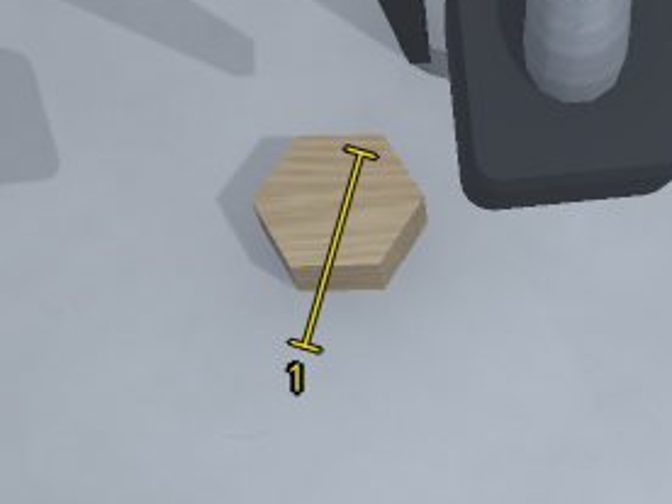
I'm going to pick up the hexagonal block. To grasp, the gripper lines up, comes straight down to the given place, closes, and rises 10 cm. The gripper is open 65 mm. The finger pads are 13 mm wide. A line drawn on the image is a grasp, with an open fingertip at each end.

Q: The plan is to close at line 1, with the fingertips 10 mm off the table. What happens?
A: A finger hits the hexagonal block on the way in.
